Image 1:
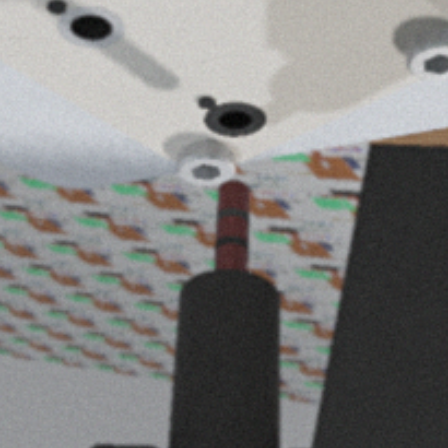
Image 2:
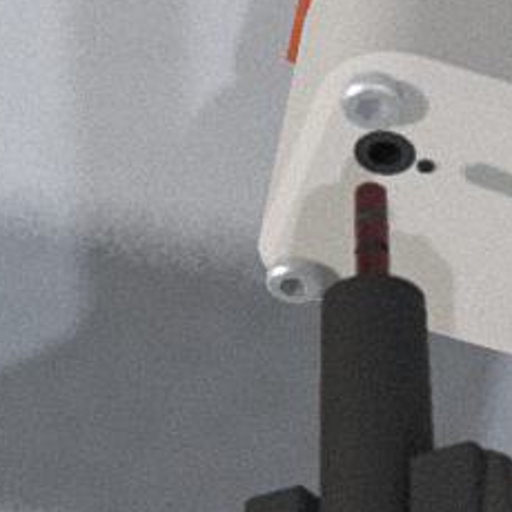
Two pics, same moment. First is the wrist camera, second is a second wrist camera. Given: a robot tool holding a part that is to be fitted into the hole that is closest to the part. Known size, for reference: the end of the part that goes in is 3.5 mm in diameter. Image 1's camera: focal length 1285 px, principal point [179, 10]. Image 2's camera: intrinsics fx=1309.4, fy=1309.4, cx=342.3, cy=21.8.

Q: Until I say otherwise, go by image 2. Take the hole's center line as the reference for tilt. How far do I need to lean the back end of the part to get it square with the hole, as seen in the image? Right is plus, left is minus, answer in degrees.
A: -7°
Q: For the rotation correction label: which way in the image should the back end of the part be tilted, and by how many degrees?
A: Left, 7°
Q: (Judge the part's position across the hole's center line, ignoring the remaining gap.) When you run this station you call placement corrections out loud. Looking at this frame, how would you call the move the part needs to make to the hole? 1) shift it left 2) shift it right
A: 2
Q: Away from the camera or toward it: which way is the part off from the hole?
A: toward
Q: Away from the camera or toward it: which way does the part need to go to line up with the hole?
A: away
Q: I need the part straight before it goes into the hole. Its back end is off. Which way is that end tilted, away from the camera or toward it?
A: Away from the camera.
